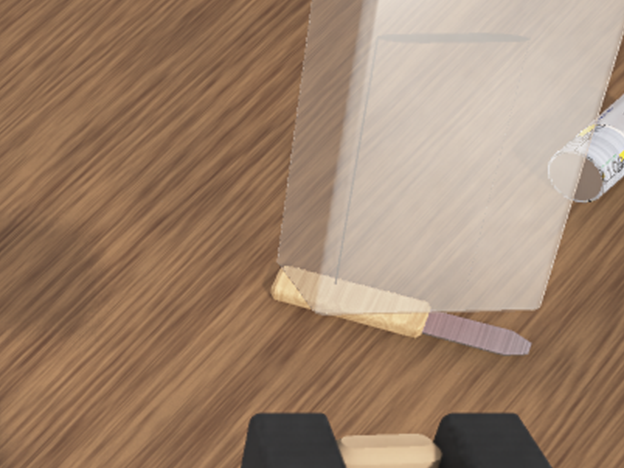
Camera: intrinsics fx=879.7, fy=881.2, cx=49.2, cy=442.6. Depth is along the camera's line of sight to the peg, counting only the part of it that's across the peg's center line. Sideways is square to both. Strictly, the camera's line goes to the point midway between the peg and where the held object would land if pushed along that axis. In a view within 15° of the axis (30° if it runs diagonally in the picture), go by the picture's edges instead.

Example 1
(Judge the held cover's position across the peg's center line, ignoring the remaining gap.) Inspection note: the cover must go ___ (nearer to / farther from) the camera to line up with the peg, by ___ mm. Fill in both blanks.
Nearer to, 3.9 mm
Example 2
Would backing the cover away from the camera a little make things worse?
Yes
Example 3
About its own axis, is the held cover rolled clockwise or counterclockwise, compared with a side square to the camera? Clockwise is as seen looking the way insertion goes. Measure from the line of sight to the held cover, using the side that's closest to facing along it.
counterclockwise
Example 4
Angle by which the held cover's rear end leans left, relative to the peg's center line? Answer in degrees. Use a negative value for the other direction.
0
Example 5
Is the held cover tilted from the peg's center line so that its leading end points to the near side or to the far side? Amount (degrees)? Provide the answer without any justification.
0 degrees
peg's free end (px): [386, 440]
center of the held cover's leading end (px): [400, 285]
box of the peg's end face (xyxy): [341, 433, 430, 448]
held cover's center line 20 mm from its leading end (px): [452, 39]
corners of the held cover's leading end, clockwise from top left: [274, 261], [473, 257], [543, 312], [314, 317]
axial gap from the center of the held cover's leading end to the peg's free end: 13.6 mm
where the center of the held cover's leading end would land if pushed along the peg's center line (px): [371, 417]
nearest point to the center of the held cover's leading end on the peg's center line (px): [417, 304]
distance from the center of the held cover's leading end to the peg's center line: 4.3 mm
